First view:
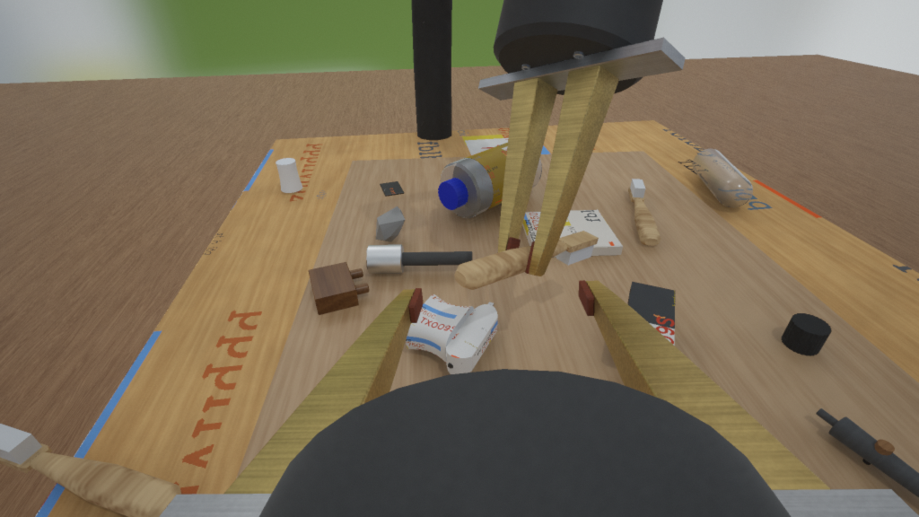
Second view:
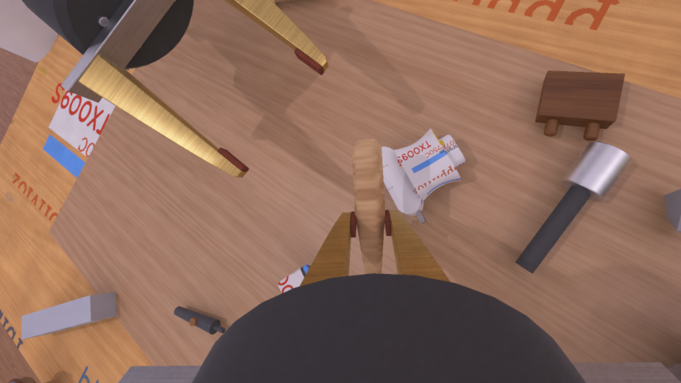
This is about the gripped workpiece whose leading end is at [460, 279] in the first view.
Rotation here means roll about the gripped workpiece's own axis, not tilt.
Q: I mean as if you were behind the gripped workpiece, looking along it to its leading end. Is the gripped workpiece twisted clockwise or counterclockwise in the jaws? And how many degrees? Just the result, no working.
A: 17° counterclockwise

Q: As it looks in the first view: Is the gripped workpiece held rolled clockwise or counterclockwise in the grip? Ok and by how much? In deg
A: 17° clockwise

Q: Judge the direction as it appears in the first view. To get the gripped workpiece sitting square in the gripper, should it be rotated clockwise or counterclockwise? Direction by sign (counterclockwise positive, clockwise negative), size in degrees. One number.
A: 17

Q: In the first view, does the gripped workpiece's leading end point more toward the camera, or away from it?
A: toward

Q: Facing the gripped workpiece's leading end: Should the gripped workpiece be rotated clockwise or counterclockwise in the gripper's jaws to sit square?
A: counterclockwise
